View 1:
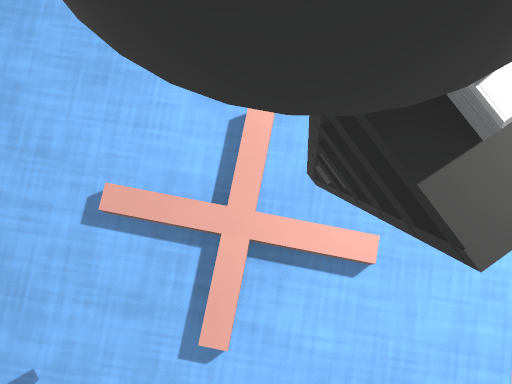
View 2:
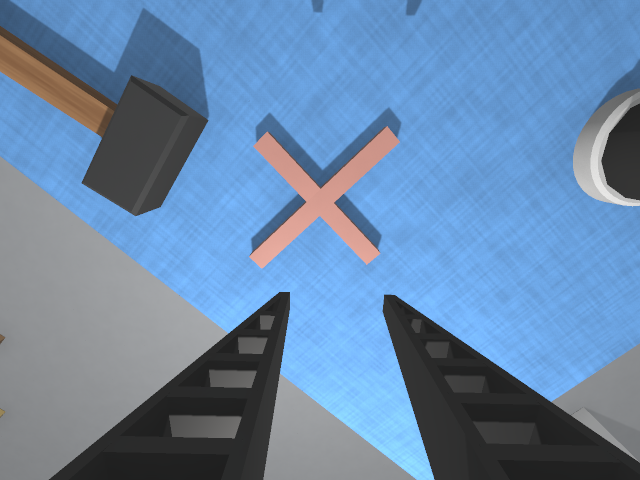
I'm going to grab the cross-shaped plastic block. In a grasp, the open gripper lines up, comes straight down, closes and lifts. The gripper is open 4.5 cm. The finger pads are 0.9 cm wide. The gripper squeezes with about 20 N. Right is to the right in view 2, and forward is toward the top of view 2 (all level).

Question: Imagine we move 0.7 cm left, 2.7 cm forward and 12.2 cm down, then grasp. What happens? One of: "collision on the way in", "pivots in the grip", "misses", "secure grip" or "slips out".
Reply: secure grip

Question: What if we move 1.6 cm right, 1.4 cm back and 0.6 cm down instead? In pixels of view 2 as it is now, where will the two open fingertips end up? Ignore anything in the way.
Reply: [323, 320] and [410, 322]

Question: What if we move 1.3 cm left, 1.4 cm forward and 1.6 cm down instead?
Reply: [266, 262] and [353, 264]

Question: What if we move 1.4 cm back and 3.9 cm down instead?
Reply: [296, 290] and [369, 292]

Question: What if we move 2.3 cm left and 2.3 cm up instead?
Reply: [226, 328] and [337, 331]
